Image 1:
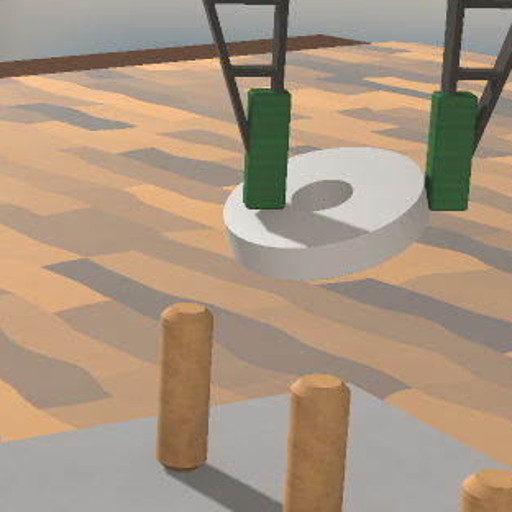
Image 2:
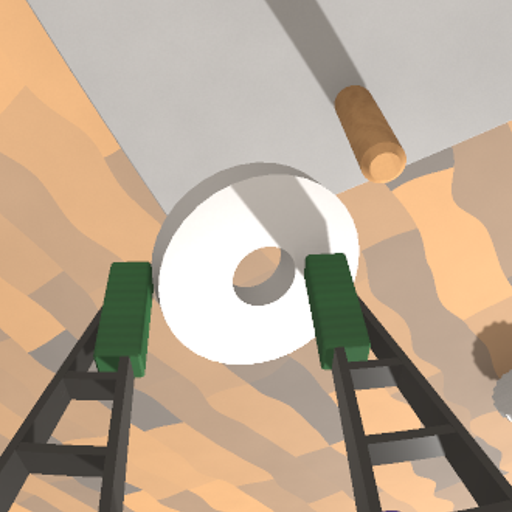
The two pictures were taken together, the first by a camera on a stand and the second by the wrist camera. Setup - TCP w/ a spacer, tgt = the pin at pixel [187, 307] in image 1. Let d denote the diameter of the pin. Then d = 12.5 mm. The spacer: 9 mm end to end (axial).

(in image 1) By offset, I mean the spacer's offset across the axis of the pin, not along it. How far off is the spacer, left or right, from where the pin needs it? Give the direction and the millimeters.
32.8 mm right
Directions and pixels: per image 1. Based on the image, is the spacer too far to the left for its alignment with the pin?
No
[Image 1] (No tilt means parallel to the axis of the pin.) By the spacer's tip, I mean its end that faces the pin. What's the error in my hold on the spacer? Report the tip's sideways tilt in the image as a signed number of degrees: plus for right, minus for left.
14°
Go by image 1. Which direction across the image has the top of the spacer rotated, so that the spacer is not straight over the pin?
Left
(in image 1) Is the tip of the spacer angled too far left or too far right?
Too far right
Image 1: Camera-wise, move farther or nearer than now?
Nearer
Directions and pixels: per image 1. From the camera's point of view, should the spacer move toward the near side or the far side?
Toward the near side.
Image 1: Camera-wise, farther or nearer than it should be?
Farther
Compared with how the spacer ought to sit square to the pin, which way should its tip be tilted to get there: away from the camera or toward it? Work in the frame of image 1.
Toward it
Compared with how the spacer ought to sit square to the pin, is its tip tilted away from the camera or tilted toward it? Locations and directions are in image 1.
Away from the camera
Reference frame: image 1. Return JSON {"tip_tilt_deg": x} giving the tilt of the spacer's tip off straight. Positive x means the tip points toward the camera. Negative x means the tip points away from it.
{"tip_tilt_deg": -15}
